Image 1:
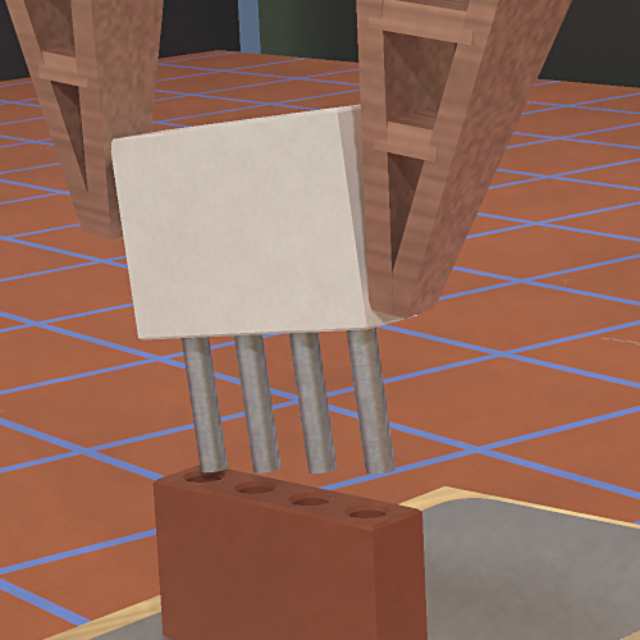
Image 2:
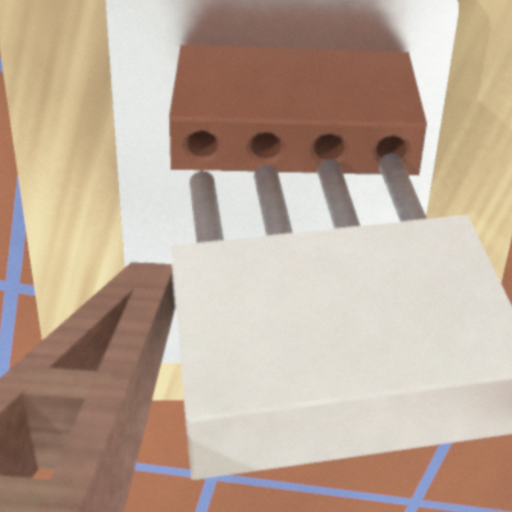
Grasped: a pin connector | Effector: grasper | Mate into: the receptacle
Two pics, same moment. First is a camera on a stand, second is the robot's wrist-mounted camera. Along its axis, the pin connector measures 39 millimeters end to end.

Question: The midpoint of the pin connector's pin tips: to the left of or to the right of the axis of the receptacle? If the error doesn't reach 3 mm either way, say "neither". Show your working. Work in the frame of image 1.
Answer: Leading end at (294, 470), receptacle at (282, 493)
Gap along the axis ≈ 2.1 mm
Pushed straight in, it lands at (295, 488)
Its miss has a component of 13.0 px to the right
Scale that way ≈ 9.12 px/mm
Offset = 13.0 / 9.12 = 1.4 mm
So: neither

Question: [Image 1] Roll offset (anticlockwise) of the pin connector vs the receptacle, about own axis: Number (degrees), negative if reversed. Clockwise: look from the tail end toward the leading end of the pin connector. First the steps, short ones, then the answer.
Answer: Across its leading end, its midline runs from (205, 469) to (390, 471)
Matched to the receptacle, that would run from (208, 468) to (387, 472)
So it's rolled about 2° anticlockwise
So: +2

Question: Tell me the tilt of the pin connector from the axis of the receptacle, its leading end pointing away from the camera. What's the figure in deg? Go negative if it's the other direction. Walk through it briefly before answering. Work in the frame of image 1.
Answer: If it were straight, the pin connector would be seen about 74° from end-on
It's seen about 81° from end-on
Its tail end leans 81 - 74 = 7° further from the camera, so its leading end points nearer to the camera
So: -7

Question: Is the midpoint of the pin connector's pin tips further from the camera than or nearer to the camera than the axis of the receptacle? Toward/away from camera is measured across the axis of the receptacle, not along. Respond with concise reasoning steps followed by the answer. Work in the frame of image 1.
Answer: Image 1: leading end at (294, 470), receptacle at (282, 493)
Image 2: leading end at (297, 172), receptacle at (297, 148)
Let g be the gap along the axis, d the offset away from image 1's camera, and s the offset to the right in image 1
s ≈ 1.4 mm
In image 1 it looks 2.5 mm out along the axis: 0.96 g + 0.29 d = 2.5
In image 2 it looks -0.2 mm across the axis (right is positive): 0.61 d - 0.79 s = -0.2
Solving: g = 2.2 mm, d = 1.5 mm
So: Further

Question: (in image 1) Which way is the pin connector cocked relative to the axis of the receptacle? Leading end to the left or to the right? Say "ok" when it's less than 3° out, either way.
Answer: Right

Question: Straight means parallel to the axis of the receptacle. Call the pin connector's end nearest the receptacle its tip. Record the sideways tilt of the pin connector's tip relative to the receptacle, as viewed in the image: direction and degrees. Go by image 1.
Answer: Right, 5°

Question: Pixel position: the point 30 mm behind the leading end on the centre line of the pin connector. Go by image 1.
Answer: (256, 201)

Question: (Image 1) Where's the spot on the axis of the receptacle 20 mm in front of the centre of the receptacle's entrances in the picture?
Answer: (273, 315)

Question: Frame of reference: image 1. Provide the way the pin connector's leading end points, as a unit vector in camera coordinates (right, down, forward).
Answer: [0.15, 0.98, 0.10]

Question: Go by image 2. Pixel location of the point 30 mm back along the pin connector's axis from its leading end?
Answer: (347, 354)

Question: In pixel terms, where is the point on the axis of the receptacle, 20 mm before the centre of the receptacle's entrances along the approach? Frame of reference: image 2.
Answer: (302, 253)

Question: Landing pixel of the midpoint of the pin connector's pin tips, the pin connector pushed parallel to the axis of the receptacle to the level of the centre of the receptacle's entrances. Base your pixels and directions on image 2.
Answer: (297, 162)

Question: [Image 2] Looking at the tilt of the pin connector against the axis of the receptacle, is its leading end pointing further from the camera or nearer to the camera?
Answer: Nearer
